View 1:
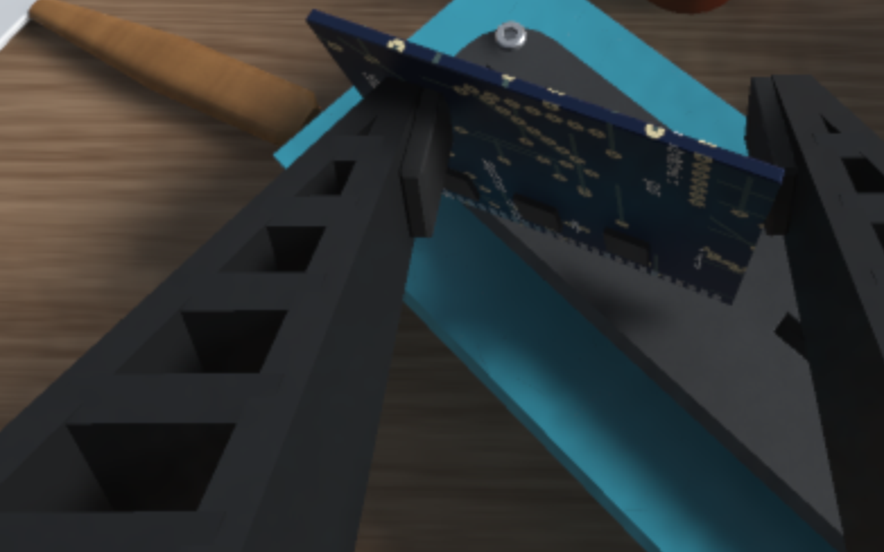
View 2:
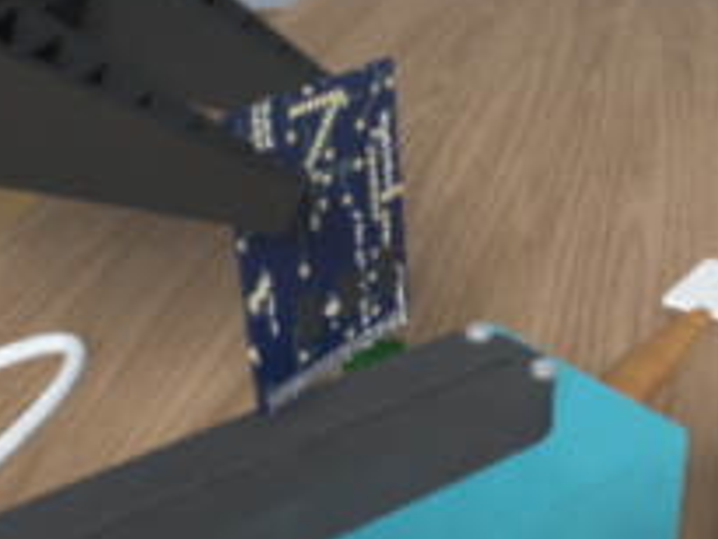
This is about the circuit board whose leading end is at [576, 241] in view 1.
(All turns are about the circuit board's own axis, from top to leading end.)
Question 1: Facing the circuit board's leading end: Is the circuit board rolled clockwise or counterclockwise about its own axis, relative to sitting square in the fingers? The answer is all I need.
Counterclockwise

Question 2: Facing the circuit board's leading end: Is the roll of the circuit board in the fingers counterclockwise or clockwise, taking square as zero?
Counterclockwise
